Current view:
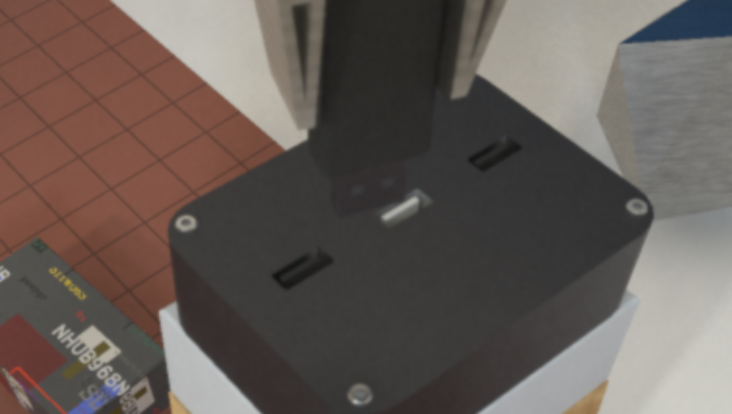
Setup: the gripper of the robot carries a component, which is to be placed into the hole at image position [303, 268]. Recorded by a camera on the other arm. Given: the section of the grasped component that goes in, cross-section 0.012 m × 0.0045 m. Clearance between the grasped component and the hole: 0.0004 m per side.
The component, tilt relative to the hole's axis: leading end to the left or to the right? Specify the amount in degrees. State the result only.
2° right
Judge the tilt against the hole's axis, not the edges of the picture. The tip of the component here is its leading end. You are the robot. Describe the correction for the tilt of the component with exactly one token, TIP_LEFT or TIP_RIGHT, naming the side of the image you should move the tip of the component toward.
TIP_LEFT
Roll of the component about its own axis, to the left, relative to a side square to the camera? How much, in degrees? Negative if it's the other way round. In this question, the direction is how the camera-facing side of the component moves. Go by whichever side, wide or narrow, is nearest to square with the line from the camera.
-22
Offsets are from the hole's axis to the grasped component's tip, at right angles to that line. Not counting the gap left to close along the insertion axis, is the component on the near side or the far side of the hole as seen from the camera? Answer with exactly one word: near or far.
near
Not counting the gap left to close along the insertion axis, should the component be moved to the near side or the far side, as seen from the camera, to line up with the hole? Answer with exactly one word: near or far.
far
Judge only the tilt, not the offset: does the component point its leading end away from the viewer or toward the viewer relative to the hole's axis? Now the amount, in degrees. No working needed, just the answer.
2° away
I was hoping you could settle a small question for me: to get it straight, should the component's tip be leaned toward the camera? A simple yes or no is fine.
Yes
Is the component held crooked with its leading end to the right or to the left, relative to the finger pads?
Right
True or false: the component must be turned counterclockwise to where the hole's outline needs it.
True
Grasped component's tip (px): (367, 200)
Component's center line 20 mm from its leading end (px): (370, 111)
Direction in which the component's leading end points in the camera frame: [0.01, 0.56, 0.83]
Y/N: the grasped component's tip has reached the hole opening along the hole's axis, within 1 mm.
No
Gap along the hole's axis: 30.5 mm
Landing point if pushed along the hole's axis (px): (357, 314)
